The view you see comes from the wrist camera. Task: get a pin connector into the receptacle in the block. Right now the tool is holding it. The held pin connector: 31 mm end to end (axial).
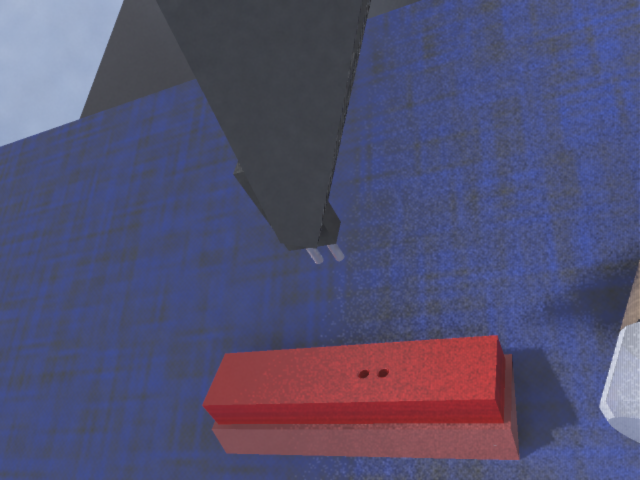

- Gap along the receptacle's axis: 32.6 mm

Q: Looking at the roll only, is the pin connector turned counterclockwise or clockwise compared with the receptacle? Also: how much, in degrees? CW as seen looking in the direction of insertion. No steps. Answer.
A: 0 deg

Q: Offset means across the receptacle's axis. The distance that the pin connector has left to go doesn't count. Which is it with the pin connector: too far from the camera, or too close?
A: Too far from the camera, 5.2 mm.

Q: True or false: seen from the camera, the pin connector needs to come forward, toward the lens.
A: True

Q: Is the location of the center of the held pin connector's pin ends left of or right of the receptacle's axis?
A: Right

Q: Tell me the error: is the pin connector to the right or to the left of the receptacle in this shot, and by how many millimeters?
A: To the right, 3.5 millimeters

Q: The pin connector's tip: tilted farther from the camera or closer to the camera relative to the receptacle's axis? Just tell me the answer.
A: Farther

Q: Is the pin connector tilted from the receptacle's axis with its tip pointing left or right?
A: Right

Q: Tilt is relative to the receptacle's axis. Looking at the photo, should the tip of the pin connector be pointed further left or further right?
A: It should be pointed further left.
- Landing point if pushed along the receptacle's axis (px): (378, 352)
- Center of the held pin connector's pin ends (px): (329, 259)
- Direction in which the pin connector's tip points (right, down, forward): [0.42, 0.62, 0.66]
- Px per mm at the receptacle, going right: 4.1

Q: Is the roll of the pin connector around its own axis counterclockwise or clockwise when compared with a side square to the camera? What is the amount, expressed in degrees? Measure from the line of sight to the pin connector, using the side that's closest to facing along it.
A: Clockwise, 35 deg
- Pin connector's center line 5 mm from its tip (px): (320, 244)
